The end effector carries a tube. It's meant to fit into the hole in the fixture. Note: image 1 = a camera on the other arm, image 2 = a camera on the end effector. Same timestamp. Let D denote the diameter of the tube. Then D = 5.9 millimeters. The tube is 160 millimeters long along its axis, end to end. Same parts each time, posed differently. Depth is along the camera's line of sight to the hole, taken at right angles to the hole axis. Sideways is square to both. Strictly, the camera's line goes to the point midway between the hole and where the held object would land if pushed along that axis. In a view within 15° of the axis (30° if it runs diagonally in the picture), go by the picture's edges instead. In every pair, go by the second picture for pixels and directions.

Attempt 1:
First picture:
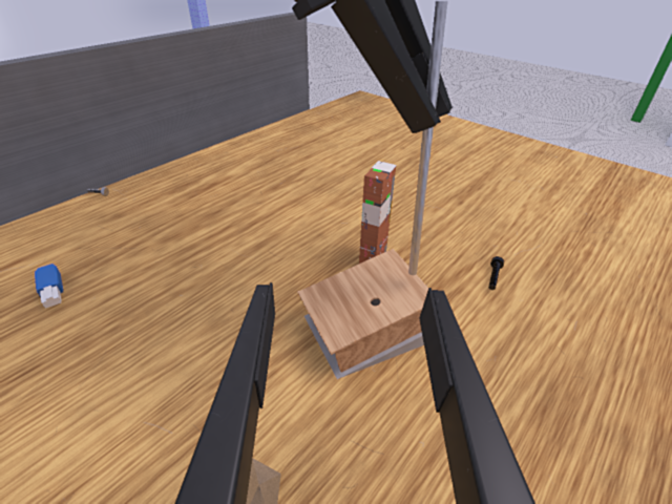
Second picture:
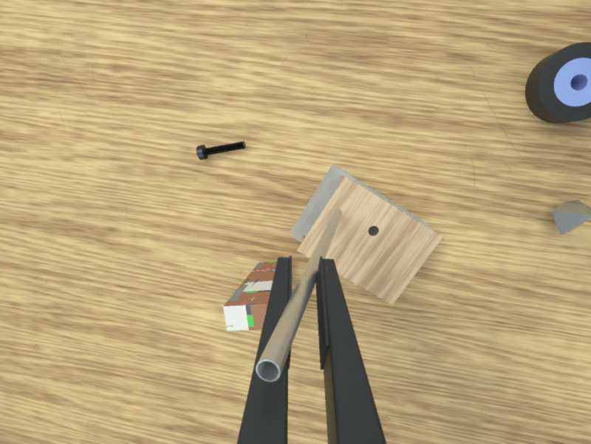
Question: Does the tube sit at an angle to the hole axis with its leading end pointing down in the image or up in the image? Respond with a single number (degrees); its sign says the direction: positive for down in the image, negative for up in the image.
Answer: 0.5
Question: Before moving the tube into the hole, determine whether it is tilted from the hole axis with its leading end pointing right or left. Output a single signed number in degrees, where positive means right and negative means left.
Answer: 13.8

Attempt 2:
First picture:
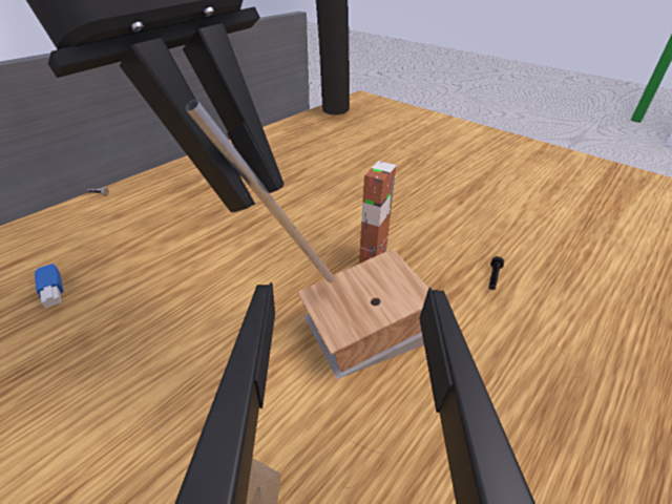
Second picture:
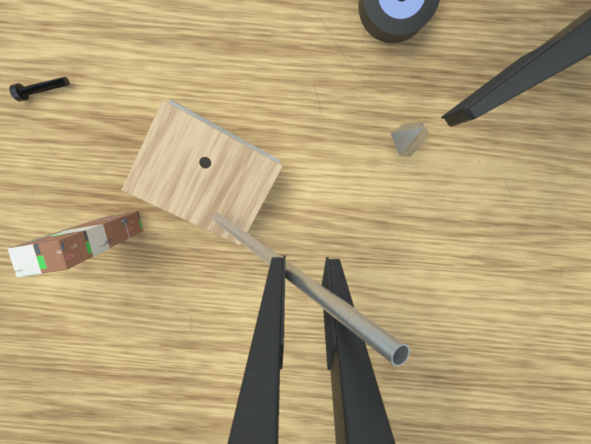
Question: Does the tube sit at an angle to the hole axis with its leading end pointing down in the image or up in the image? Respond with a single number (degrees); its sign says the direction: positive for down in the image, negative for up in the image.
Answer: 1.2
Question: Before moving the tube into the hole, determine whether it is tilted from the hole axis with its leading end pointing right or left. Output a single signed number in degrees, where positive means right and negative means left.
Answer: -18.9

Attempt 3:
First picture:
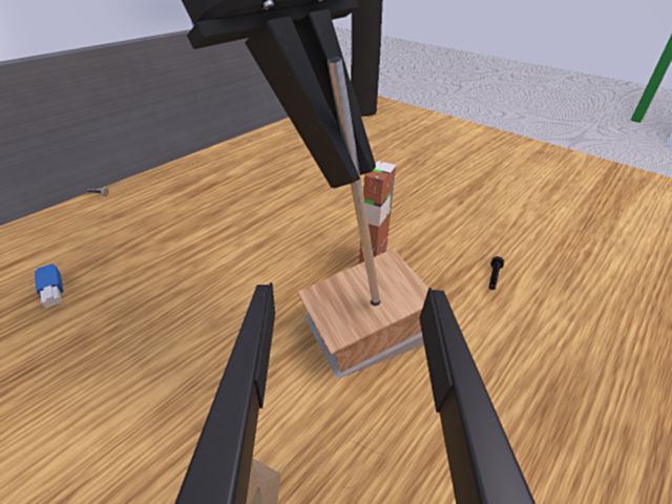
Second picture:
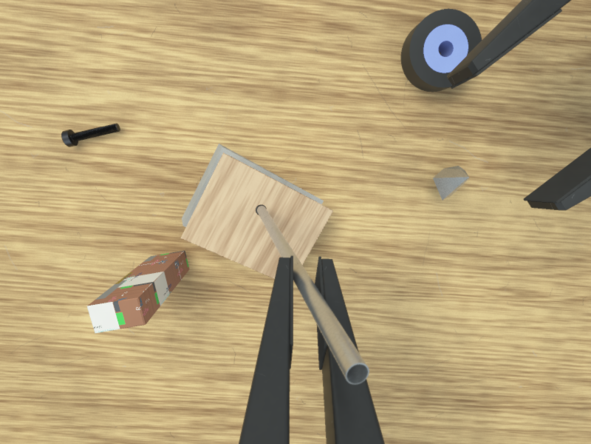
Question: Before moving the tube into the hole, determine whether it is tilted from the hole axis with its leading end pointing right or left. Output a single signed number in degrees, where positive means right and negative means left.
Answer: -1.7

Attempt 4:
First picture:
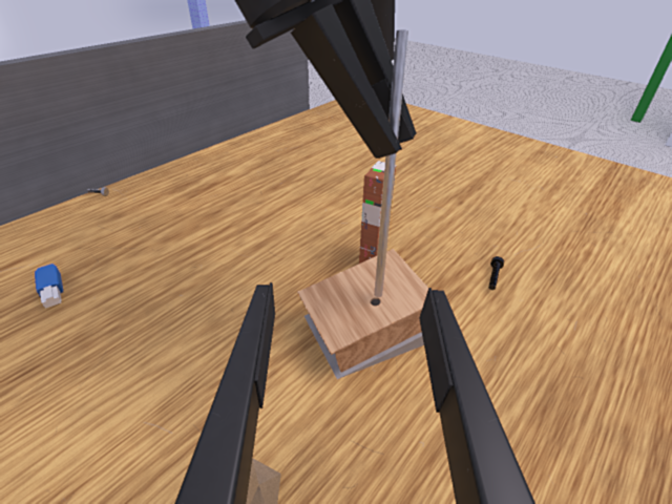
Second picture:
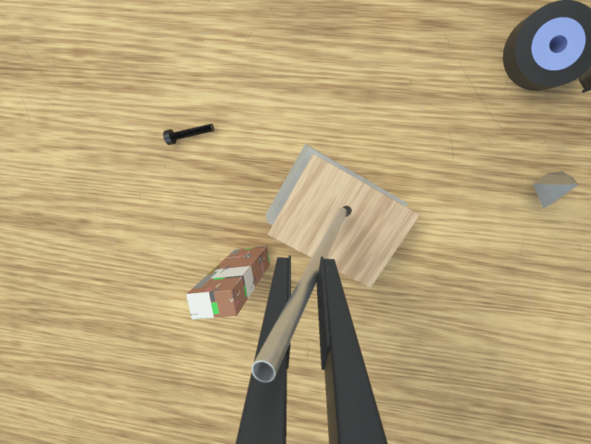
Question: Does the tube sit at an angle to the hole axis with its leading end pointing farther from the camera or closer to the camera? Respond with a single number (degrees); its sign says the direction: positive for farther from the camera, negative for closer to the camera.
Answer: 9.2
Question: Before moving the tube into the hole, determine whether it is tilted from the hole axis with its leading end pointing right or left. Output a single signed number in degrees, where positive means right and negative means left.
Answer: 12.2
